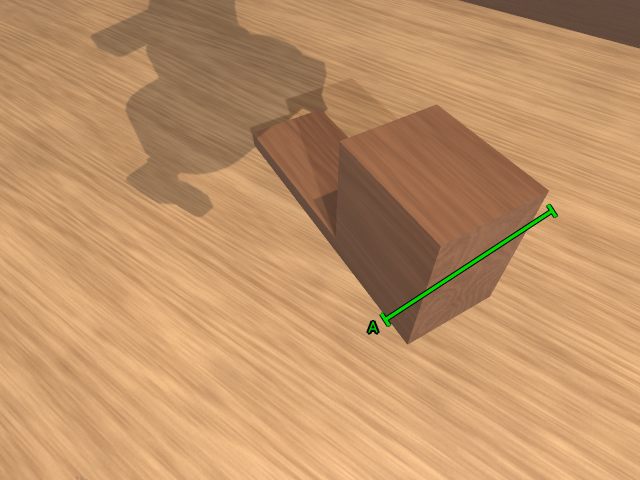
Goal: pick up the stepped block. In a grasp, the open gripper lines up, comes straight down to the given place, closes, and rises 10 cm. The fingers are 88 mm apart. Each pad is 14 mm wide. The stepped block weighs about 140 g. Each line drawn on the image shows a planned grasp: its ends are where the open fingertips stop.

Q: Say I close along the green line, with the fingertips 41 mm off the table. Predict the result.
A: It's held firmly, and lifts cleanly.
